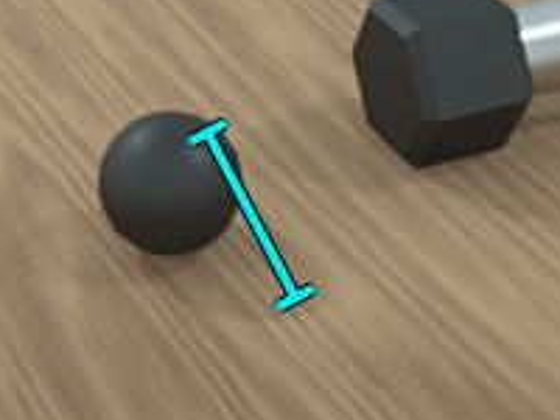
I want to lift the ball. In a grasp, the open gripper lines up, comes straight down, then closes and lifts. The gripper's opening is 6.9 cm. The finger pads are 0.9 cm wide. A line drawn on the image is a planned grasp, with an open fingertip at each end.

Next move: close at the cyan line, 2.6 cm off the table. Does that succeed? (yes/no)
no
